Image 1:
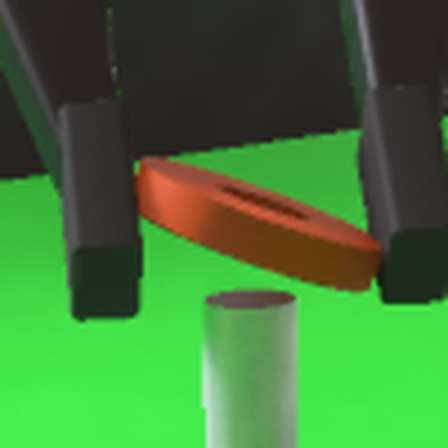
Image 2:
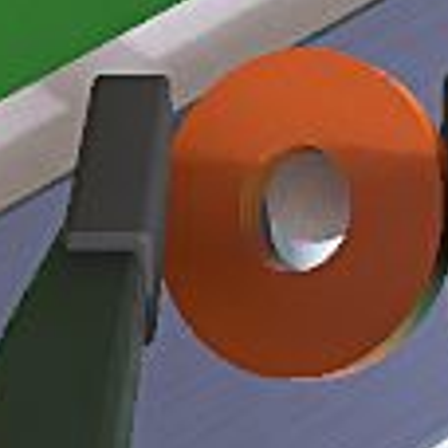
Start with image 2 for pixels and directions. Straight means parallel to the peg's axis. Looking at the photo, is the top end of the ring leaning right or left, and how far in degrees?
Left, 22°

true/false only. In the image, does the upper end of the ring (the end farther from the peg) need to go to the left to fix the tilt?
false

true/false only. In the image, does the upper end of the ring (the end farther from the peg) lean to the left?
true

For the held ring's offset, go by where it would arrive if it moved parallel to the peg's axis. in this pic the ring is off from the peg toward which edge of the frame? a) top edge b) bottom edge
b

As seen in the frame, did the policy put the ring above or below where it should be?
Below
